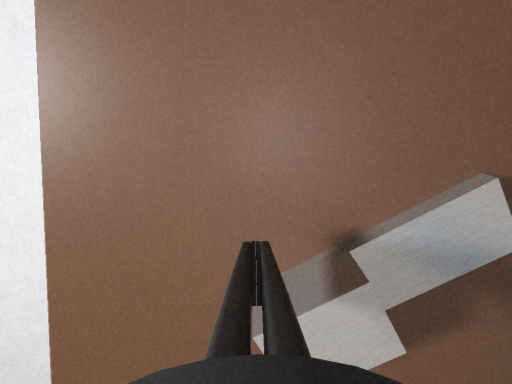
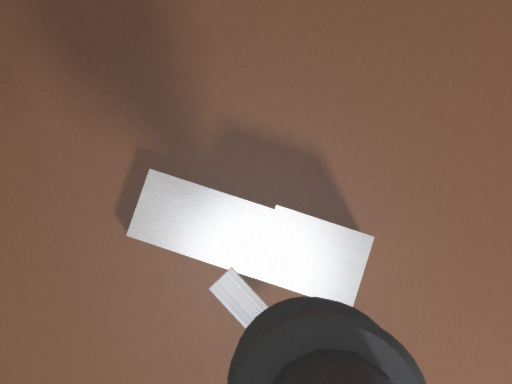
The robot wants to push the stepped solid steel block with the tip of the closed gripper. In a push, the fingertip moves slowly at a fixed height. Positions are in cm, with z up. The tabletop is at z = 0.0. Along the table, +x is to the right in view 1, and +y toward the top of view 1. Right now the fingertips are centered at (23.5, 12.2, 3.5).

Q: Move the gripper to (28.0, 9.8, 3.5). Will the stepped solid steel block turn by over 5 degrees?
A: No

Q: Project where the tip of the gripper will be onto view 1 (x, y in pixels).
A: (347, 299)
